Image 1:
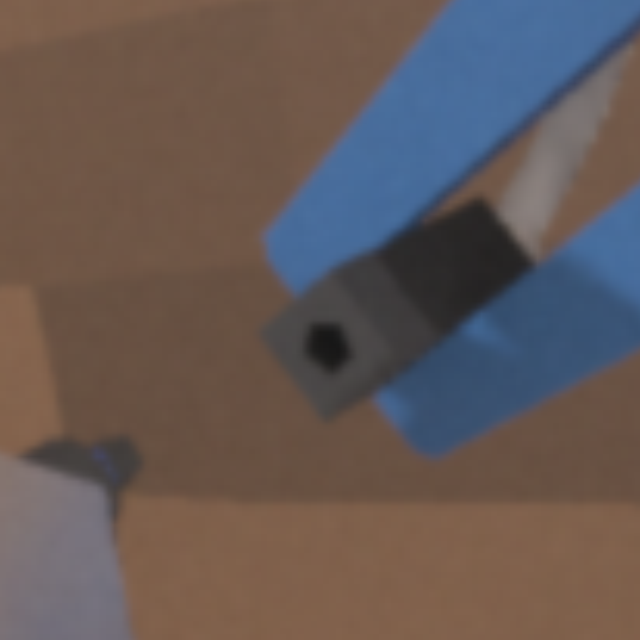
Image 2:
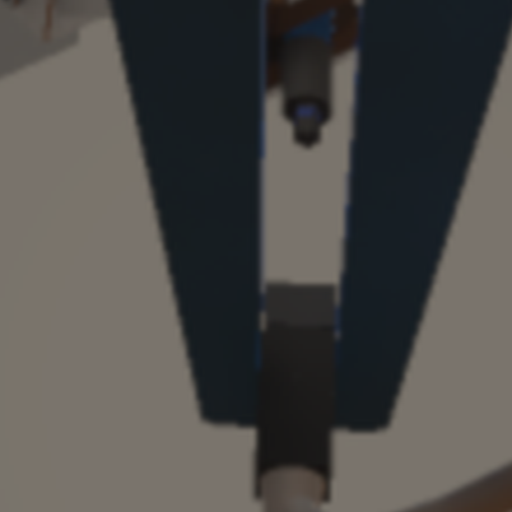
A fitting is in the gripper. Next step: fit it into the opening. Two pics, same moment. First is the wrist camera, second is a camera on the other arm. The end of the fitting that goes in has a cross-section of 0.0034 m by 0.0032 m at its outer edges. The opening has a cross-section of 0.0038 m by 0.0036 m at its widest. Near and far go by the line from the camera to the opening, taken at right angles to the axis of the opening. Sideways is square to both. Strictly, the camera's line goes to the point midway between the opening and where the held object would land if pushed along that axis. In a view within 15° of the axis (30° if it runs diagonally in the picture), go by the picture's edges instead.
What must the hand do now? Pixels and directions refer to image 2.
Turn the fitting 11° clockwise, as seen from its rear end. Then guide it straight in.
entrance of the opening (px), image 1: (326, 347)
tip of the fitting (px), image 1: (121, 457)
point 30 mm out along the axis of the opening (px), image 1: (83, 478)
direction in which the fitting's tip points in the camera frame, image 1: [0.65, -0.34, 0.68]
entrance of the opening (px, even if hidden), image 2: (300, 304)
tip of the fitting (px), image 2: (307, 139)
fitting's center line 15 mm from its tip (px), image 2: (307, 56)
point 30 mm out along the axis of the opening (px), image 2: (308, 115)
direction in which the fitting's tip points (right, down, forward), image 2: [0.01, 0.82, -0.57]
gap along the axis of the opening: 25.8 mm
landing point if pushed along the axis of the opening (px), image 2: (300, 304)
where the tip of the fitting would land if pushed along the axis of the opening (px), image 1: (326, 347)
